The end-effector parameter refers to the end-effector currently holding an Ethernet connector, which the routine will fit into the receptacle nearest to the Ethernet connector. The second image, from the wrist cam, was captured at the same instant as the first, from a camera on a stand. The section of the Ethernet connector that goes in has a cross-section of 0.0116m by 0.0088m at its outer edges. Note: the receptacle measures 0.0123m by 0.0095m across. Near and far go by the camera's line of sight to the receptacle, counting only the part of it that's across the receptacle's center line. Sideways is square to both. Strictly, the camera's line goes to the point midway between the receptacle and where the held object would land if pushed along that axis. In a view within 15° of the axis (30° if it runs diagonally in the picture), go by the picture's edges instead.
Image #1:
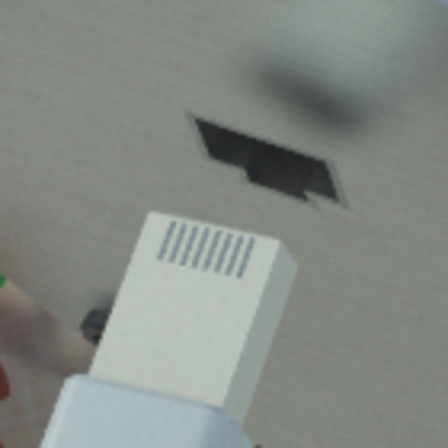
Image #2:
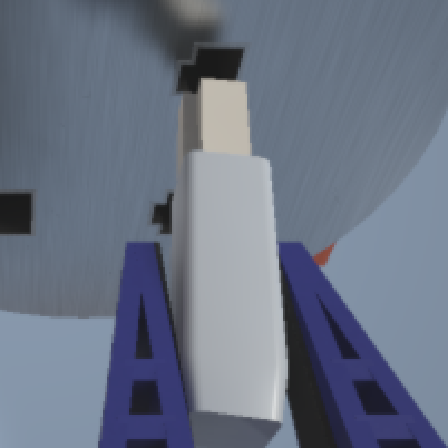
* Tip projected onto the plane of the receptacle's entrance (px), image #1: [265, 164]
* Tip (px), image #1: [225, 236]
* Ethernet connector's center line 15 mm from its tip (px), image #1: [162, 408]
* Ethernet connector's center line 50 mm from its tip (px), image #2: [226, 425]
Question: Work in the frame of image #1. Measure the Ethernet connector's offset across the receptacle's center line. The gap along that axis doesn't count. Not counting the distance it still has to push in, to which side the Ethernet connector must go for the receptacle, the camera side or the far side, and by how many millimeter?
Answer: To the camera side, 1.2 mm.
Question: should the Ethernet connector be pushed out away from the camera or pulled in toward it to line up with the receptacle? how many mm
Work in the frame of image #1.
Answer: pulled in toward the camera, 1.2 mm
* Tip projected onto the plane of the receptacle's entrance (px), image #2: [207, 76]
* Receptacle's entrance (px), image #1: [267, 159]
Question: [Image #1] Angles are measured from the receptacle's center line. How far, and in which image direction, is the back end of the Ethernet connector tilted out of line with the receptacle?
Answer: 9° to the right
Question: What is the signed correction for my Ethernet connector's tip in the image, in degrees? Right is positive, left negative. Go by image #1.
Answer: 9°
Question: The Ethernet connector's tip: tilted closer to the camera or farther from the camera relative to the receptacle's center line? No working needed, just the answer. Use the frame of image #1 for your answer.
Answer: Closer
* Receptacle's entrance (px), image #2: [214, 78]
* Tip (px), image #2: [216, 105]
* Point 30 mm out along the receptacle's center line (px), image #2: [255, 219]
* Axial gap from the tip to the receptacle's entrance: 7.2 mm
